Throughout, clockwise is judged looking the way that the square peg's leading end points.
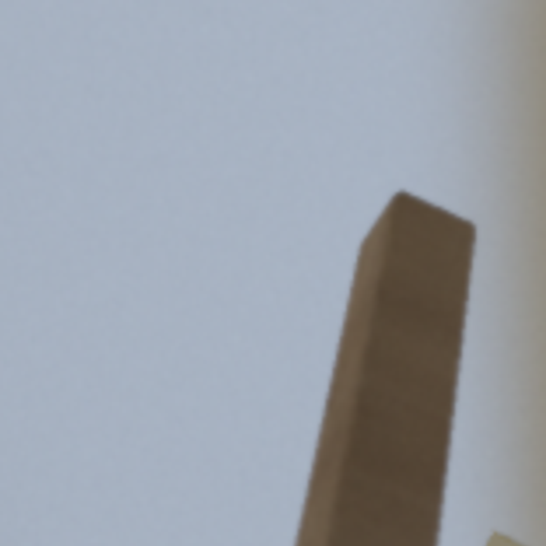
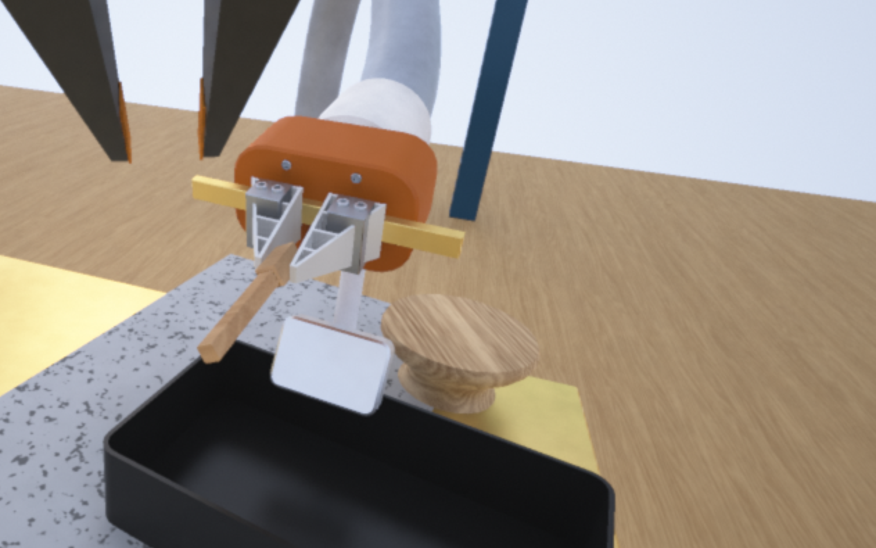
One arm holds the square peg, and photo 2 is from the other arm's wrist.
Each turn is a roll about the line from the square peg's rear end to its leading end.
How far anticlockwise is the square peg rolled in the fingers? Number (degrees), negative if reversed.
-31.0
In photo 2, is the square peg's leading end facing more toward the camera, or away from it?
Toward
